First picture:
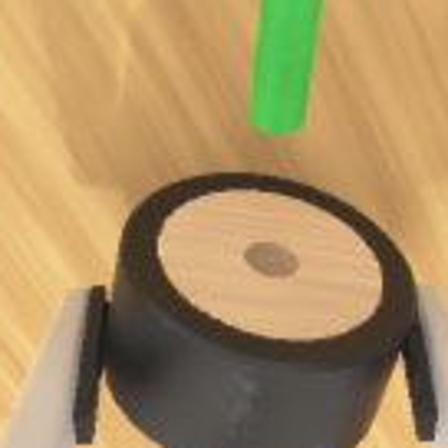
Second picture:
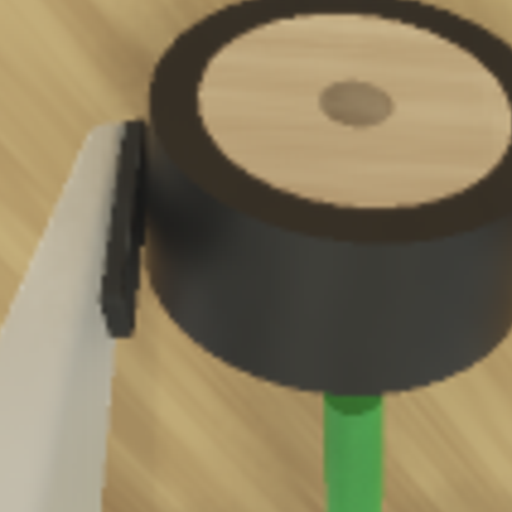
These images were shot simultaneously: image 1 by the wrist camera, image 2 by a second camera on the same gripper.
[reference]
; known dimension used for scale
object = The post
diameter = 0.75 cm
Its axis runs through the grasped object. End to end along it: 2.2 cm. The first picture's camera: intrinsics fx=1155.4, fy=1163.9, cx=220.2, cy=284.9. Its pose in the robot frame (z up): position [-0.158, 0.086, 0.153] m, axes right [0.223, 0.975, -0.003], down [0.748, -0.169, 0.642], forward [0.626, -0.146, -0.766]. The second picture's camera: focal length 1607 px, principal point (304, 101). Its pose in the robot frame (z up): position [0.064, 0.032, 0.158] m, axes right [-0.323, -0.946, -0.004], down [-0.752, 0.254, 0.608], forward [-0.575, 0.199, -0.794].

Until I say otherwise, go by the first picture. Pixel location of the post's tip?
(276, 118)
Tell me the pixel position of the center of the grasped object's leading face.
(271, 259)
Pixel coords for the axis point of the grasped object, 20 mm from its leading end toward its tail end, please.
(244, 359)
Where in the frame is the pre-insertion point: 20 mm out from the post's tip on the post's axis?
(261, 239)
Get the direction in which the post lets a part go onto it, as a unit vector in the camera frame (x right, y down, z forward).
[0.08, -0.76, -0.64]
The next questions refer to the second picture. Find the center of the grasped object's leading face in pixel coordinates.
(336, 256)
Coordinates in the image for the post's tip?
(353, 392)
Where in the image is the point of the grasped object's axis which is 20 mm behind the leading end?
(354, 118)
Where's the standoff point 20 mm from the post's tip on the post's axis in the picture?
(352, 273)
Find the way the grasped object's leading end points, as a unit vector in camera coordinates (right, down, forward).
[-0.08, 0.79, 0.60]
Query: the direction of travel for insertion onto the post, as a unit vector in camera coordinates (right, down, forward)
[0.02, 0.79, 0.61]
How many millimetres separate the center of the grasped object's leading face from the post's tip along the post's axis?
23 mm
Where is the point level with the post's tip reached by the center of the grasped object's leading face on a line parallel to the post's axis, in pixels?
(338, 394)
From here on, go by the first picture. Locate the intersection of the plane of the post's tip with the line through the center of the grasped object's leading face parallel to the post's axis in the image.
(290, 121)
